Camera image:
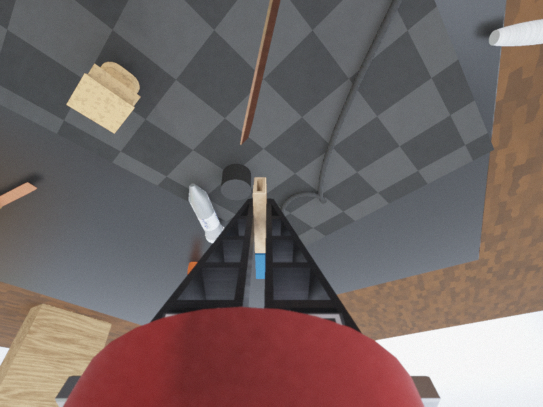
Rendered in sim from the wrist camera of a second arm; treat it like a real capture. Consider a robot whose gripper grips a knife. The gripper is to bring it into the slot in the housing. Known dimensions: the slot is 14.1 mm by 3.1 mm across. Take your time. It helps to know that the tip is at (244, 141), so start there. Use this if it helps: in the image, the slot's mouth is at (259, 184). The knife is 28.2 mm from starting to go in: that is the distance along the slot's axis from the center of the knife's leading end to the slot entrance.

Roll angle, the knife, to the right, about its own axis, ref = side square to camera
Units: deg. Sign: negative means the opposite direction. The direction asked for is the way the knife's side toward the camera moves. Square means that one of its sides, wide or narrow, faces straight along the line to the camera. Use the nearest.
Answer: -14

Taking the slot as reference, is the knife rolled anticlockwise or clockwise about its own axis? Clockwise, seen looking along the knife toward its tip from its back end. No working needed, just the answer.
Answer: Clockwise

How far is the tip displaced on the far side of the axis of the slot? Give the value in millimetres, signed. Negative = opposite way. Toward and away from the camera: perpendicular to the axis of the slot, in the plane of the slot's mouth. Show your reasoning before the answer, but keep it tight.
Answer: Tip at (244, 141), slot at (259, 184)
Gap along the axis ≈ 28.2 mm
Pushed straight in, it lands at (246, 190)
Its miss has a component of 5.5 px nearer to the camera
Scale that way ≈ 0.92 px/mm
Offset = 5.5 / 0.92 = 6.0 mm
Answer: -6.0

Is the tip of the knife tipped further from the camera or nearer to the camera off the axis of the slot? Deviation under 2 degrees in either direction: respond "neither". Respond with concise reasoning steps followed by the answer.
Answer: If it were straight, the knife would be seen about 69° from end-on
It's seen about 68° from end-on
Its back end leans 69 - 68 = 1° nearer to the camera, so its tip points further from the camera
Answer: neither

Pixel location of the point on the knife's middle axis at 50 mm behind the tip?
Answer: (270, 22)

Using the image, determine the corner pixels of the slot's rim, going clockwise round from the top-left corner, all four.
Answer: (257, 178), (262, 178), (262, 191), (256, 191)

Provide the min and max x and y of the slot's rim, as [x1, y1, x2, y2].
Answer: [256, 178, 262, 191]

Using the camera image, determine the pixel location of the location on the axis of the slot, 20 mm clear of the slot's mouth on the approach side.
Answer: (259, 151)

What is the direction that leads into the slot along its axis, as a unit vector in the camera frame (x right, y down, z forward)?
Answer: [0.00, 0.84, 0.54]

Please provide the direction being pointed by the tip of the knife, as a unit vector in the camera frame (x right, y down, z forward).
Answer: [-0.25, 0.82, 0.52]

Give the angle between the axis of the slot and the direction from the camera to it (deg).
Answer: 60 degrees
